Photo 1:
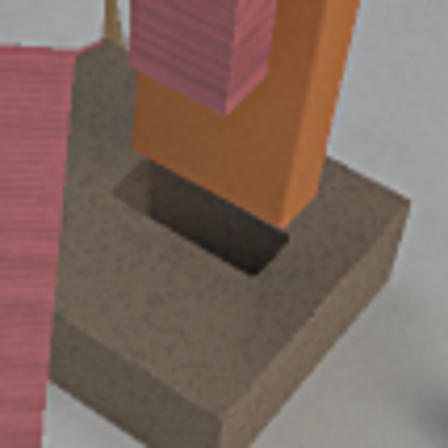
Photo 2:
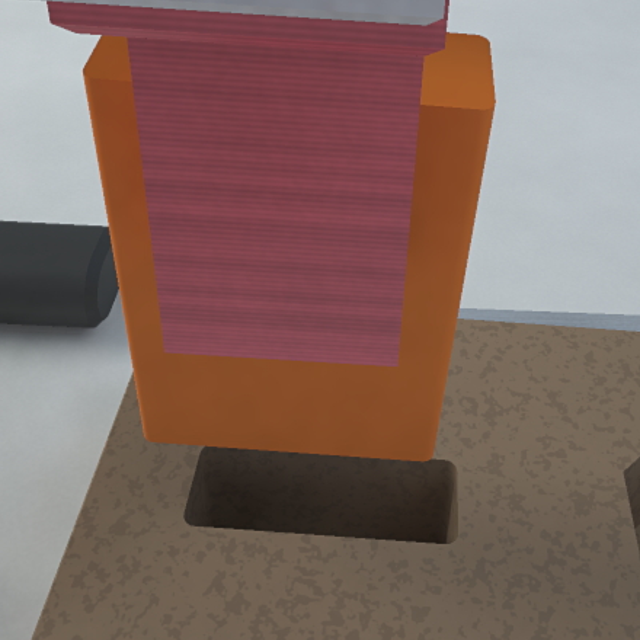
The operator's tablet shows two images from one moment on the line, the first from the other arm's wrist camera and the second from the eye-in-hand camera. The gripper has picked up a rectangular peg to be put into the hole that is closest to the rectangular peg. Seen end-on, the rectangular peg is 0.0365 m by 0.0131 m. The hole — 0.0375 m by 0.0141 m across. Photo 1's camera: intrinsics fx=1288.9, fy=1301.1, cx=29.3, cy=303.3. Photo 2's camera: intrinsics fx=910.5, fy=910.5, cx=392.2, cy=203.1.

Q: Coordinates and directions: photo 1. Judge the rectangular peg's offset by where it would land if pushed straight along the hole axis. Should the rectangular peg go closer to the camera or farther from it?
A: Farther

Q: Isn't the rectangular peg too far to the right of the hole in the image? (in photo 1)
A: Yes

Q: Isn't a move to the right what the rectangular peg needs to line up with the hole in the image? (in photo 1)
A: No

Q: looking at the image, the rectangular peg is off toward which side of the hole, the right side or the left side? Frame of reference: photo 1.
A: the right side

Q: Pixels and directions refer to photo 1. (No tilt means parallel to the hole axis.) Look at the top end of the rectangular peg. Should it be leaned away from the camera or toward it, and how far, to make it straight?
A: Toward the camera, 5 degrees

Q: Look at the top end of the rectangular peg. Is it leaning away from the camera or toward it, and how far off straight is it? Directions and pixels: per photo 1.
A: Away from the camera, 5 degrees

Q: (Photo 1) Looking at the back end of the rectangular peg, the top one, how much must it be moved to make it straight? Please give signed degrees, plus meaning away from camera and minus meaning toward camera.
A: -5°
